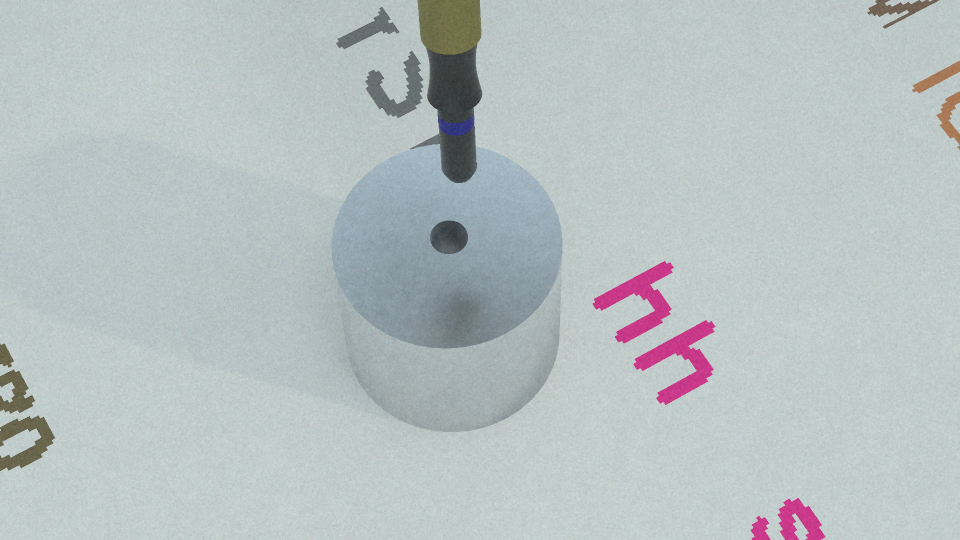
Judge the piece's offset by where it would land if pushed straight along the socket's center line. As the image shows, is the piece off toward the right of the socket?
Yes
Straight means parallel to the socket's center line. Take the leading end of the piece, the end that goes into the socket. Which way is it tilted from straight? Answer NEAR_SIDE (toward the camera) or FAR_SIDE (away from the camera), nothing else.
NEAR_SIDE
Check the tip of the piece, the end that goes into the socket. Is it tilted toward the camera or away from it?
Toward the camera
